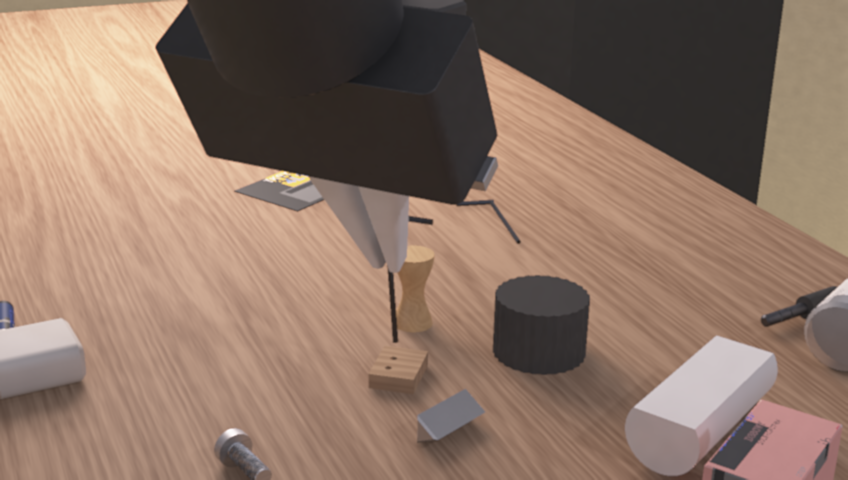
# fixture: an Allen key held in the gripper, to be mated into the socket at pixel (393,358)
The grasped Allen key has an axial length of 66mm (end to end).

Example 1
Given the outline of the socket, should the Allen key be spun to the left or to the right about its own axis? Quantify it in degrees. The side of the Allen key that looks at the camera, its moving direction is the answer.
Can't tell exactly from this view: probably between 30 degrees left and 39 degrees right. A closer look or another angle would help.
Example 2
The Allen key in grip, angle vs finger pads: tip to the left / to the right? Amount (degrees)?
3 degrees right
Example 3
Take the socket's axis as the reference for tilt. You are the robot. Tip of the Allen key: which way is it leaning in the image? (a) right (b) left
a
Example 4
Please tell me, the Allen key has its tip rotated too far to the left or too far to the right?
Too far to the right.
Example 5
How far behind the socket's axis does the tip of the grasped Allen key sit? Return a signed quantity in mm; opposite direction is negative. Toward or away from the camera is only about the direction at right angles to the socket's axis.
-3.5
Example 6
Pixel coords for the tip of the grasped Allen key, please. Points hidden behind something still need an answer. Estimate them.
[395, 342]
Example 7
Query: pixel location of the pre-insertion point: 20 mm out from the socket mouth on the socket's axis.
[393, 320]
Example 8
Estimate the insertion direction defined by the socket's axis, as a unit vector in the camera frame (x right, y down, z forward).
[-0.02, 0.92, 0.40]
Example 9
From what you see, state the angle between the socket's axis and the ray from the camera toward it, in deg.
61
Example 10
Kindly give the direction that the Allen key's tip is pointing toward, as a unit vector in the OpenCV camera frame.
[0.05, 0.91, 0.42]
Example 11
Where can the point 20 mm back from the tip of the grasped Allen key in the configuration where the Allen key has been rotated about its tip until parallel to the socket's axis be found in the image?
[395, 303]
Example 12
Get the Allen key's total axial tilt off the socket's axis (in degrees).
4
